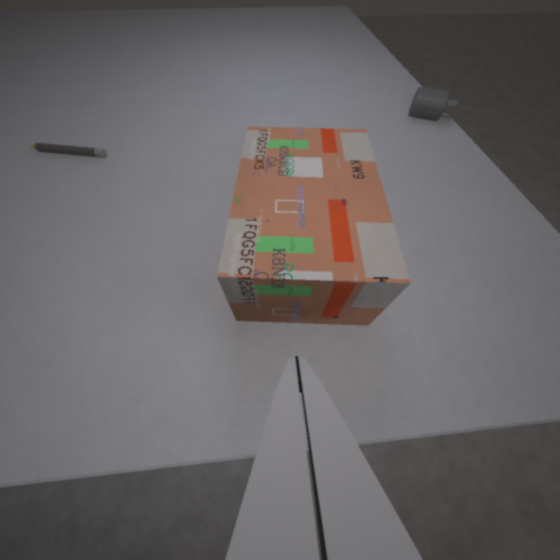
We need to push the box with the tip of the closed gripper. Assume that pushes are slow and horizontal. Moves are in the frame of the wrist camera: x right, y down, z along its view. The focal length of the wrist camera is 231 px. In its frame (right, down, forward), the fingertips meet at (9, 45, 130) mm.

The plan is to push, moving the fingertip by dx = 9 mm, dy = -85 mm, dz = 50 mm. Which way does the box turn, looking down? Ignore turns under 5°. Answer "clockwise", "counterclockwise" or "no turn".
no turn

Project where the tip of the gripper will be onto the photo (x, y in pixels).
(303, 228)
